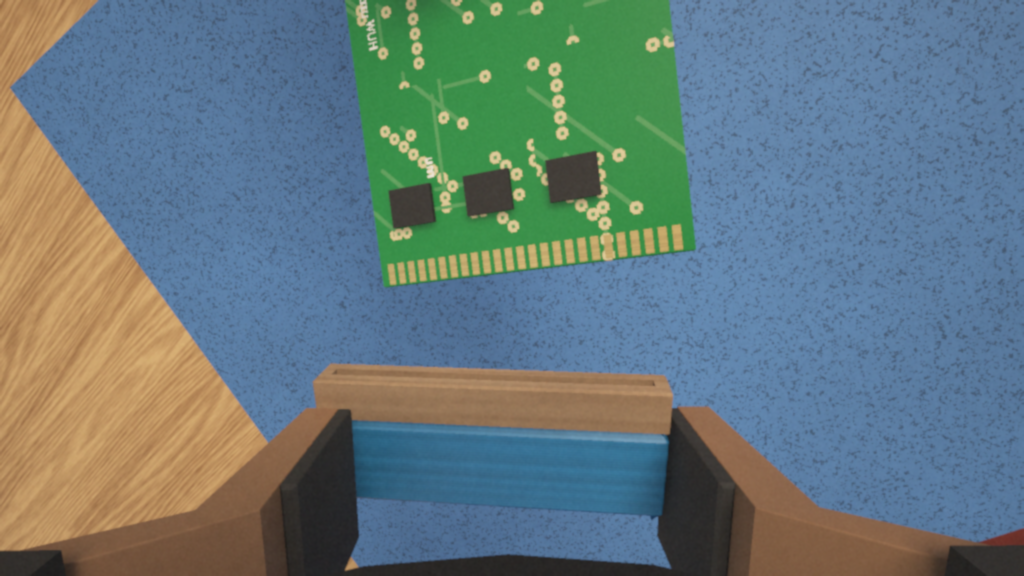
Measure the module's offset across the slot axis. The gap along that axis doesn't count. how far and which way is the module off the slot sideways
6.1 mm right
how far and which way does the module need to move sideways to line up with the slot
6.1 mm left
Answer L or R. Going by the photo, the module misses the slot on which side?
R
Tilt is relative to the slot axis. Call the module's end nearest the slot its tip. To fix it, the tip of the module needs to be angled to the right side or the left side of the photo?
It needs to be angled to the left side.
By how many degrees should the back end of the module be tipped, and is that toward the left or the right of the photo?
6°, toward the right.
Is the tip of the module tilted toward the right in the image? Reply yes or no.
yes
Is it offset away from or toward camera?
Away
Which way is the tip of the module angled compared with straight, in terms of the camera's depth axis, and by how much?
Toward the camera, 15°
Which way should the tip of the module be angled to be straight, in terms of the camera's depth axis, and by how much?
Away from the camera, 15°
